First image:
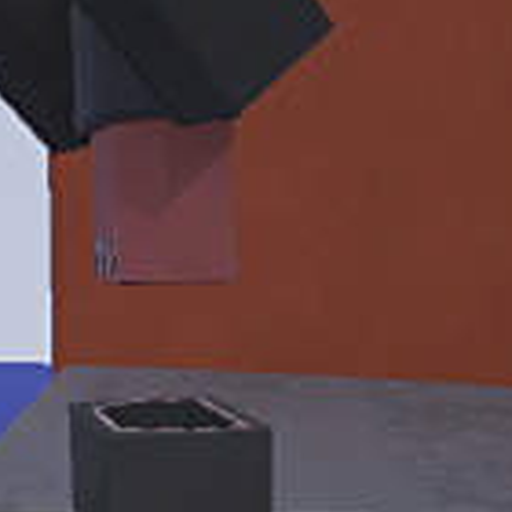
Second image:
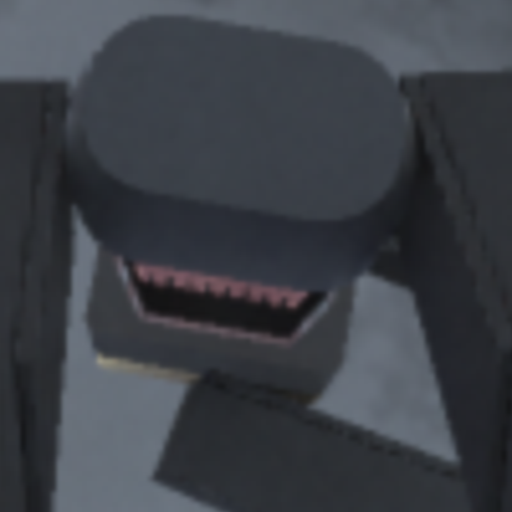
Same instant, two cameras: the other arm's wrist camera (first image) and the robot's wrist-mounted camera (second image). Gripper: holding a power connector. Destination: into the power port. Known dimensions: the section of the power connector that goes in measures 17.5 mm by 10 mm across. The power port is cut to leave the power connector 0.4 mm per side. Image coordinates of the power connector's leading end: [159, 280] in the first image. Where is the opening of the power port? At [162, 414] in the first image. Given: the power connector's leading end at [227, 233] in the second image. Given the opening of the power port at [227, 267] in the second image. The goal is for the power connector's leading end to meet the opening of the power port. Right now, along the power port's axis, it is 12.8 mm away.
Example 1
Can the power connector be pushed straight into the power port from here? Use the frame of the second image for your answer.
Yes. It's lined up and straight, so slide it straight in.
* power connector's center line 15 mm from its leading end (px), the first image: [154, 122]
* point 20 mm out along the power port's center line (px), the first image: [157, 204]
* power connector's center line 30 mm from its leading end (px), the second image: [243, 129]
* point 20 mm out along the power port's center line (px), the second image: [235, 214]
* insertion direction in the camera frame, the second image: [-0.03, 0.29, 0.96]
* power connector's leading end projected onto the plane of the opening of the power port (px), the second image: [223, 265]
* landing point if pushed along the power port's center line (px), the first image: [162, 414]
